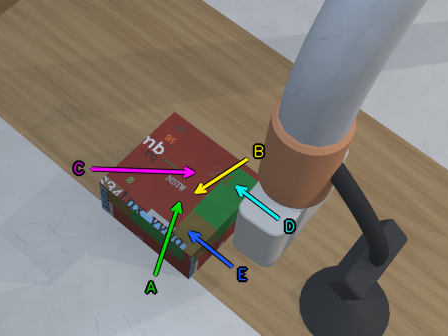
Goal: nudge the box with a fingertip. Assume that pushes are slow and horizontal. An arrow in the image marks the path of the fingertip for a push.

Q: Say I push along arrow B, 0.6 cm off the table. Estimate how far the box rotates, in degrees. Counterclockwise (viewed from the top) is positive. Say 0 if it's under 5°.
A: 0

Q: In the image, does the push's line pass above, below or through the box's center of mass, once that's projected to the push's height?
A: Through it

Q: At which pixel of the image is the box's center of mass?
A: (181, 194)

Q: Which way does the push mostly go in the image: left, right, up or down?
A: left

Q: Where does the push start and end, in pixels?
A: From (246, 159) to (196, 192)
